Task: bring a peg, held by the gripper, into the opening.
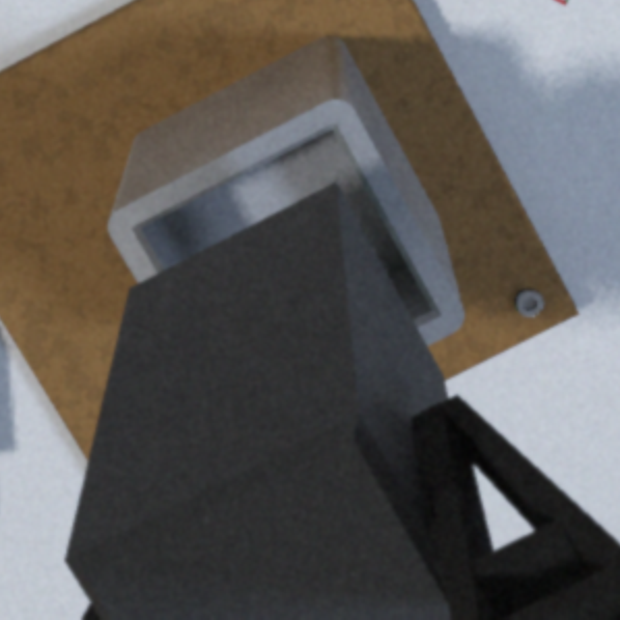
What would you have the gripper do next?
It's lined up and straight, so guide it straight in.
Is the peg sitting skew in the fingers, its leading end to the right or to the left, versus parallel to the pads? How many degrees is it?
0.3° left
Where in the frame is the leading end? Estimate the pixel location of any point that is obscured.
[287, 328]
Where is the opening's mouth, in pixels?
[287, 271]
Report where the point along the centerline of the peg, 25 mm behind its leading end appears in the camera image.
[288, 425]
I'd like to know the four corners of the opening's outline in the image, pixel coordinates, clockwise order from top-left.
[140, 230], [332, 130], [432, 312], [244, 407]
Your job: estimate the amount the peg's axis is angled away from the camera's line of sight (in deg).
21.9
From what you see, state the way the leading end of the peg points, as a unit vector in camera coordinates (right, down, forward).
[-0.02, -0.23, 0.97]
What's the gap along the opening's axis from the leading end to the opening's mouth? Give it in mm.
17.6 mm
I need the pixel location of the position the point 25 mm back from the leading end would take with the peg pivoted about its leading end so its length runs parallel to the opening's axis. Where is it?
[287, 426]
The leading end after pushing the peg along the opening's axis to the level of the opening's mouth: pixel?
[287, 272]
